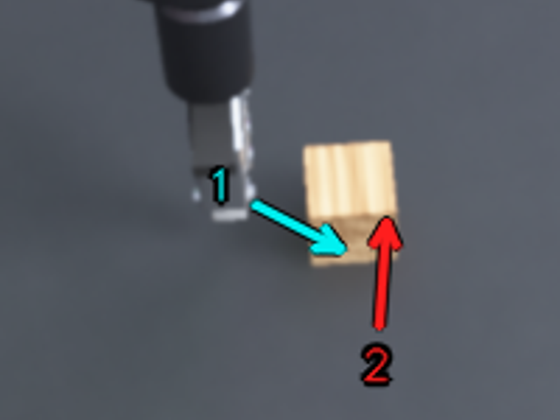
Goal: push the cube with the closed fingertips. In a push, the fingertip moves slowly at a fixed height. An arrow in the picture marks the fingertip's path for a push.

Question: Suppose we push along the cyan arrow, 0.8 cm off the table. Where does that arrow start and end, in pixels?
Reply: From (255, 205) to (339, 248)

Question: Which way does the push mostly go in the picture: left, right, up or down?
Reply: right

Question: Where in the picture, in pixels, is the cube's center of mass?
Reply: (350, 203)

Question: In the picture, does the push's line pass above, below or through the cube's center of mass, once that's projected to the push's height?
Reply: Below it

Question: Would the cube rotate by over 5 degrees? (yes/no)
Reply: yes
